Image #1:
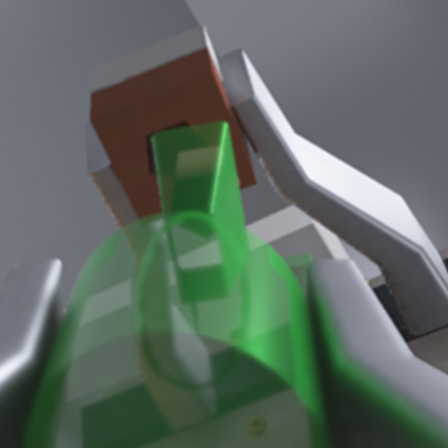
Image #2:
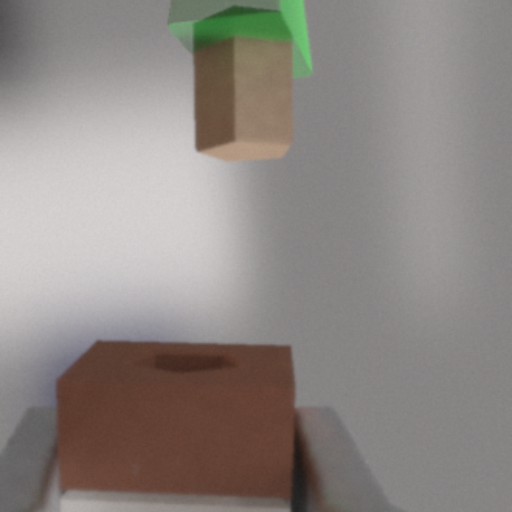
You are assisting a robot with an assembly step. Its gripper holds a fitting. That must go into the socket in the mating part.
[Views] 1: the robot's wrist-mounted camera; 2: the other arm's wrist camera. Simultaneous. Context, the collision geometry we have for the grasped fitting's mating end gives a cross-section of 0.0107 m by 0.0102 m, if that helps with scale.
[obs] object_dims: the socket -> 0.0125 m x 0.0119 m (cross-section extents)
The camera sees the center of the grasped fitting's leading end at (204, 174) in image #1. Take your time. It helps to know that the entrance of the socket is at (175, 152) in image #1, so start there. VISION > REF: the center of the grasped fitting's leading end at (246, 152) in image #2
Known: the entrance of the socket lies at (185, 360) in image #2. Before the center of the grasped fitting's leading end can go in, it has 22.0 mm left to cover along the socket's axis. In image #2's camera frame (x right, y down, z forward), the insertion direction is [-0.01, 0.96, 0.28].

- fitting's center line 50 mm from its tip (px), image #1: (191, 319)
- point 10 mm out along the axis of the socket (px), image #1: (178, 179)
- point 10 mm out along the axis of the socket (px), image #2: (186, 268)
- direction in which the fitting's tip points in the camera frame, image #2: [0.02, 0.99, 0.10]
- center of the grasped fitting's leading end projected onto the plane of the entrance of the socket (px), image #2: (240, 353)
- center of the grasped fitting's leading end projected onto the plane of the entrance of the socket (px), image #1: (194, 115)
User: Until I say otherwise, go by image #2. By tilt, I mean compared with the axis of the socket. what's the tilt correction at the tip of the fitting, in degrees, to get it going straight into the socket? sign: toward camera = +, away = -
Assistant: -11°
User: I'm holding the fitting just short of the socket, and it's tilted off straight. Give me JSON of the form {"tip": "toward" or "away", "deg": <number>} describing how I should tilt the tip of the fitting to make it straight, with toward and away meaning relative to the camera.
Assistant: {"tip": "away", "deg": 11}
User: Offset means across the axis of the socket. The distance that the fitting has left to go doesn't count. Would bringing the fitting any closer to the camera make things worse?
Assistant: No
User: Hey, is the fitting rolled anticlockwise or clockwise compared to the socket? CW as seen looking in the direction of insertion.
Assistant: clockwise
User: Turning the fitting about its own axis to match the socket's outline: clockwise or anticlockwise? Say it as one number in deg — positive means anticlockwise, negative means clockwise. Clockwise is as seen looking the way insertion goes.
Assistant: 11
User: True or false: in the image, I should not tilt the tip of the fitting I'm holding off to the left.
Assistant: False
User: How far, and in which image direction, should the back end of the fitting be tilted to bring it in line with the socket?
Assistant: 2° to the right
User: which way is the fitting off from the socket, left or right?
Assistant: right
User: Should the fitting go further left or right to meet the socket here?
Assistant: left
